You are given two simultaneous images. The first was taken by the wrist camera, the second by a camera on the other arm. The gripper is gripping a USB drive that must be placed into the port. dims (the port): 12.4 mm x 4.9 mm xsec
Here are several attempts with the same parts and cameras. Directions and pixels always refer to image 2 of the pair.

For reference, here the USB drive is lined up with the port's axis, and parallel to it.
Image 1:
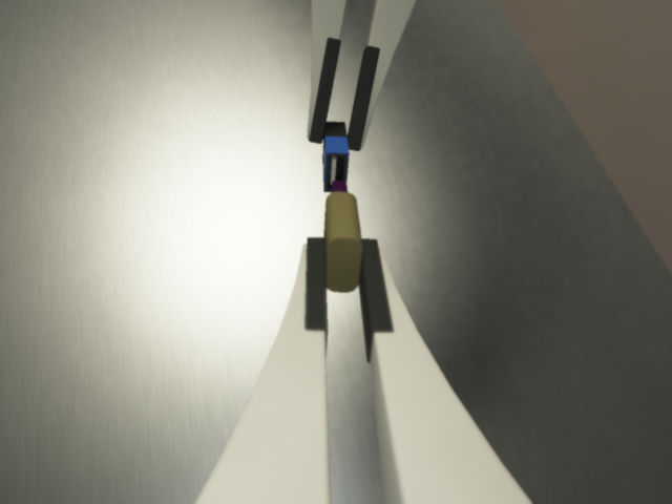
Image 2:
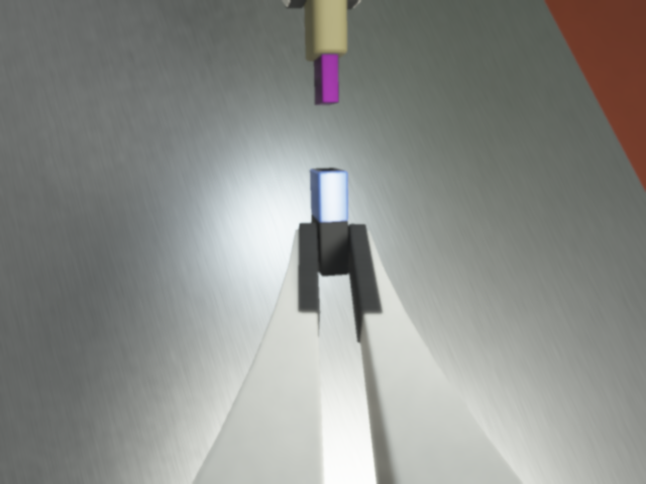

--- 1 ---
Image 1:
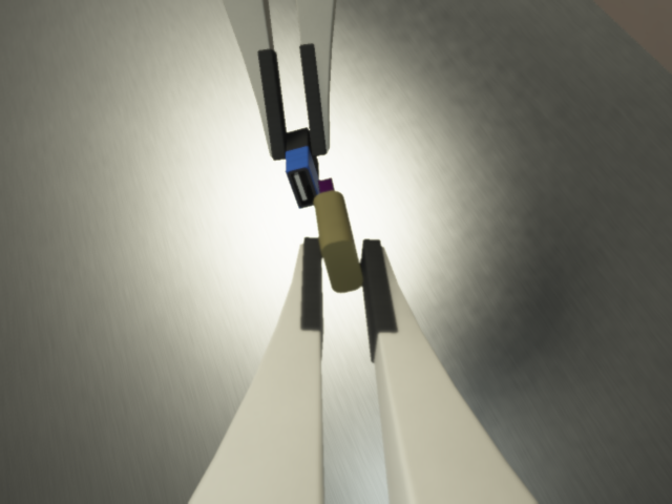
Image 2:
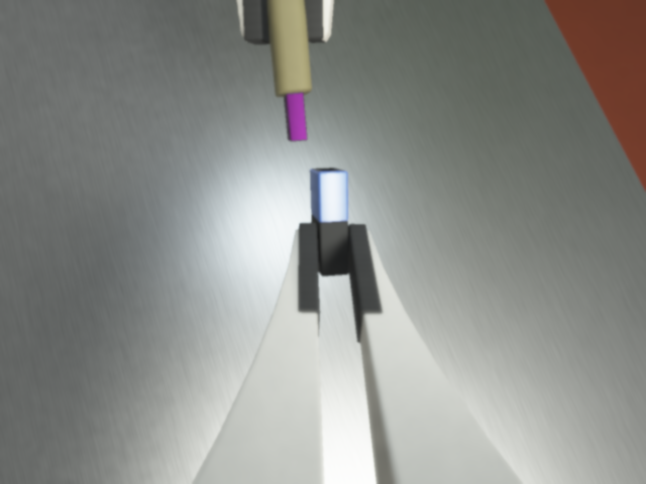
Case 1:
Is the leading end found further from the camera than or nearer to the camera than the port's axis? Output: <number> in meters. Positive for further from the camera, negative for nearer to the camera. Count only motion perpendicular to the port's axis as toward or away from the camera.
-0.0017
